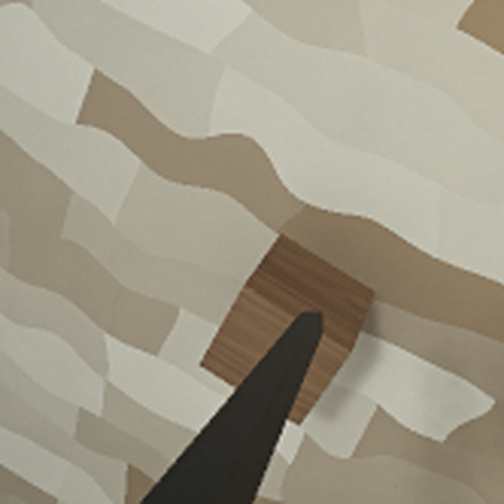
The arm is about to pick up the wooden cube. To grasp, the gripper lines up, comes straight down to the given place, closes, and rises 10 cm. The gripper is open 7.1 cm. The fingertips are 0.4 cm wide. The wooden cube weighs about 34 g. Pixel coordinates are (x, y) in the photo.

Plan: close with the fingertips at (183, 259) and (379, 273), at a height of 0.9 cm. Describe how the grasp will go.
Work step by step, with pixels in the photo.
Way in: clear.
The fingers overlap it by 2.9 cm from their tips.
They meet a corner or a slope.
That's too steep for friction to hold.
Answer: It slips out as the fingers close.
